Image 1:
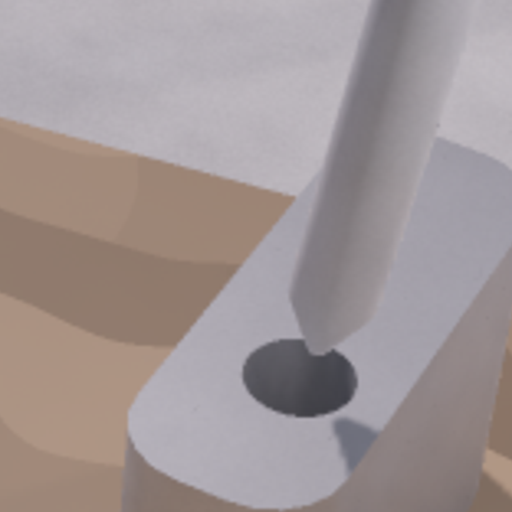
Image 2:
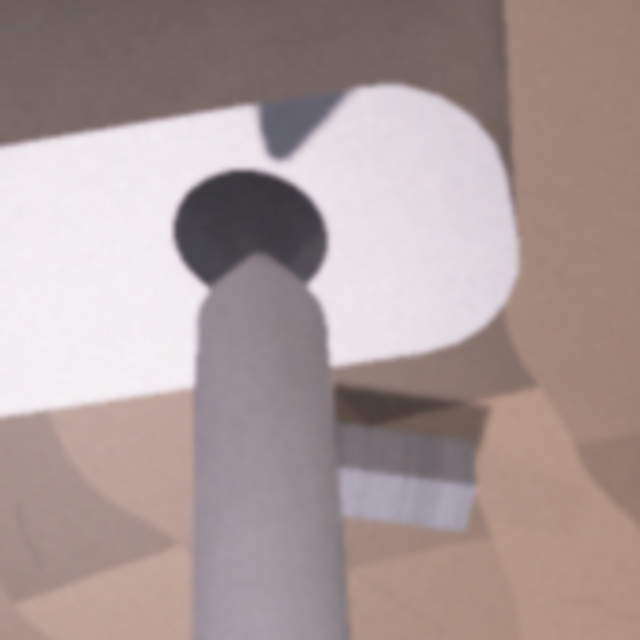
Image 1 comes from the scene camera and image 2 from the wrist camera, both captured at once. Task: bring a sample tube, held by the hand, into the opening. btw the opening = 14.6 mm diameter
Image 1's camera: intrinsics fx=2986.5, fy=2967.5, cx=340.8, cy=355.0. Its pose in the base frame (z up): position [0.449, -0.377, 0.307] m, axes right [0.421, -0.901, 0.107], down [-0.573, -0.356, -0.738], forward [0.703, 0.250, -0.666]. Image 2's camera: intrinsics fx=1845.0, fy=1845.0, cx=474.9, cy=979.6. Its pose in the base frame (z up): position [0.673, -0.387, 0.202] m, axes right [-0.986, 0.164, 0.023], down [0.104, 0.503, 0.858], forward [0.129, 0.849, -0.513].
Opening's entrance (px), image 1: (299, 377)
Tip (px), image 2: (260, 268)
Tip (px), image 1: (317, 346)
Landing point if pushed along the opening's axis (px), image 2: (263, 211)
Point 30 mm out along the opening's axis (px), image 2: (237, 468)
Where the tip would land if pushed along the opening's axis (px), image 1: (311, 393)
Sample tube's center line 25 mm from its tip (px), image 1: (358, 214)
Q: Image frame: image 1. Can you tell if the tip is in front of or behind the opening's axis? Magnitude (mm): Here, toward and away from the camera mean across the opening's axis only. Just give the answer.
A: 3 mm in front
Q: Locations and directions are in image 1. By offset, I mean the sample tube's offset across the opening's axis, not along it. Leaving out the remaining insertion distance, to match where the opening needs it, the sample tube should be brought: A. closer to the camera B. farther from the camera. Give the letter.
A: B
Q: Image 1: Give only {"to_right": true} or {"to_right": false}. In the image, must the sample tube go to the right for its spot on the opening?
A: {"to_right": false}
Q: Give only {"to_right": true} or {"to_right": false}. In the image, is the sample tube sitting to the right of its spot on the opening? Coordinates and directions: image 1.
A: {"to_right": true}
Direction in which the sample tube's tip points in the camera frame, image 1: [-0.20, 0.62, 0.76]
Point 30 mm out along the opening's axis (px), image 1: (324, 193)
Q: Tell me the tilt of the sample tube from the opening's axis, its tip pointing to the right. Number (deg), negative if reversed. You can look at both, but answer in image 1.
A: -6
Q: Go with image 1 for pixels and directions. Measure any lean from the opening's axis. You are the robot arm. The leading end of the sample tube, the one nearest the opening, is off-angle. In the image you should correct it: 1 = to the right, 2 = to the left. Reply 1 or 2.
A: 1
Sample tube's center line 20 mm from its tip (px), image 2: (263, 392)
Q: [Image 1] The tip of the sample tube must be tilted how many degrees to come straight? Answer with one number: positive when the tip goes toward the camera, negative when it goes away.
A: +8°
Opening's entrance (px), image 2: (250, 237)
